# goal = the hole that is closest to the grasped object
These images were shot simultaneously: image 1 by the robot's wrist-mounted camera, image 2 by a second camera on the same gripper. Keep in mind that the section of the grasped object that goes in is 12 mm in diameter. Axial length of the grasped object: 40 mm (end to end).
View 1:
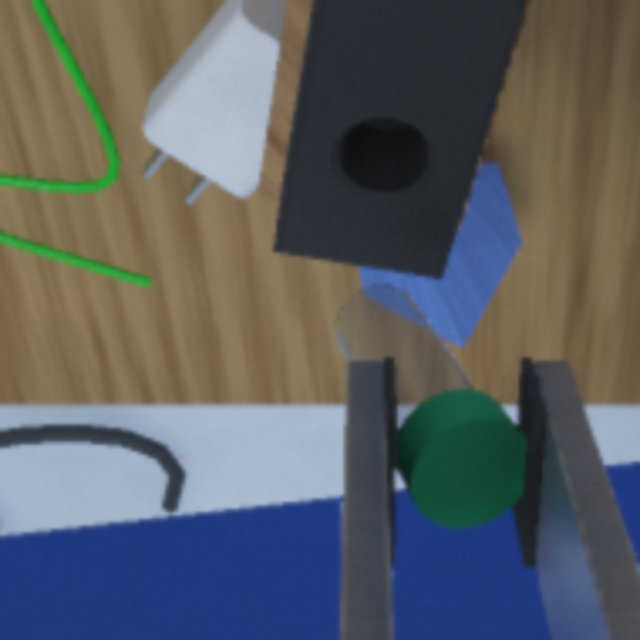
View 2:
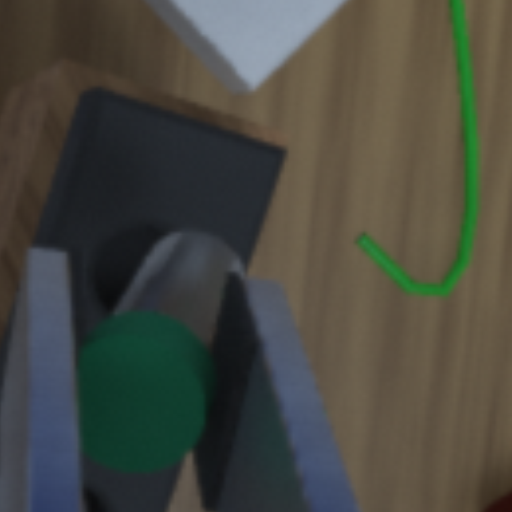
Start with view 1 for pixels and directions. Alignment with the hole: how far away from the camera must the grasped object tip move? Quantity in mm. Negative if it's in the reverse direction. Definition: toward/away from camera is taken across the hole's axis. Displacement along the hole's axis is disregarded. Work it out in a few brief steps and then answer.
Tip at (375, 321), hole at (383, 160)
Gap along the axis ≈ 32.5 mm
Pushed straight in, it lands at (383, 172)
Its miss has a component of 11.5 px away from the camera
Scale that way ≈ 5.33 px/mm
Offset = 11.5 / 5.33 = 2.2 mm
So: -2.2
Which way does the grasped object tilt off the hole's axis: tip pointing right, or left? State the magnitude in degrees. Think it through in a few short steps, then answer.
Tip at (375, 321)
30 mm back along its center line: (445, 431)
If it were straight, that would be at (365, 494)
The difference has a component of 74.4 px right
At about 8.38 px/mm, that's 74.4 / 8.38 = 8.9 mm
Its tail end leans asin(8.9 / 30) = 17° that way, so its tip points left
So: 17 degrees left
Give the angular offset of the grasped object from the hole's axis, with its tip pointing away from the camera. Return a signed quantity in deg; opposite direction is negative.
18
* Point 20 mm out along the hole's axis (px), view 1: (379, 248)
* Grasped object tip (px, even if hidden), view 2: (194, 276)
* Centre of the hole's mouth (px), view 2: (144, 276)
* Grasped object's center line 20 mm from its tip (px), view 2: (165, 334)
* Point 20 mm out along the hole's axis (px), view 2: (171, 286)
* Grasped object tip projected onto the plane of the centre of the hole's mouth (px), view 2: (146, 261)
